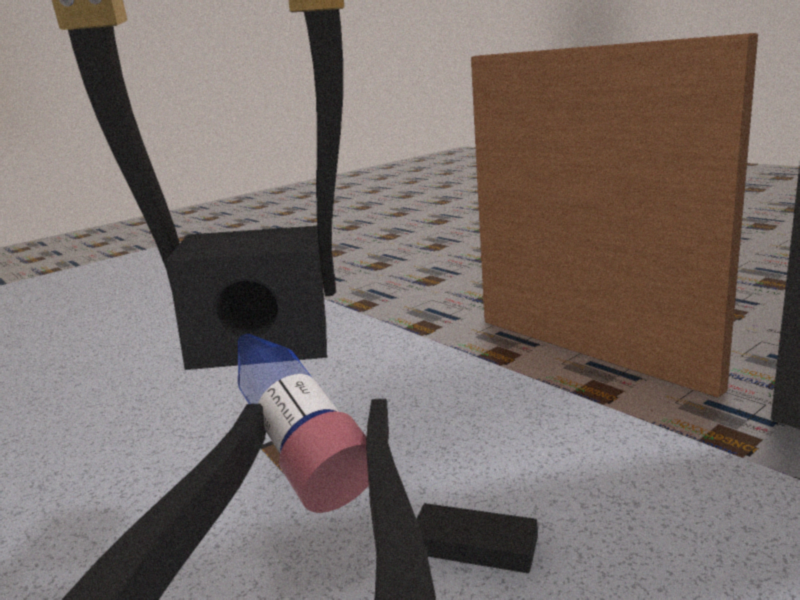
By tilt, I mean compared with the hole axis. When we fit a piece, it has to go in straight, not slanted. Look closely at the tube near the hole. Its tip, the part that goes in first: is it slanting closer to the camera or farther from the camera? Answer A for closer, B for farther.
A
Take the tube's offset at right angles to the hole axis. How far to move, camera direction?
5.3 mm toward the camera.
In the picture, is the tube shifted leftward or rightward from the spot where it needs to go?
It's shifted rightward.
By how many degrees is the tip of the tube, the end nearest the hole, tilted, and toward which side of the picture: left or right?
32° to the left
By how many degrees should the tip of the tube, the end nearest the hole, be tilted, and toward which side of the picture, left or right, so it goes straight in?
32° to the right
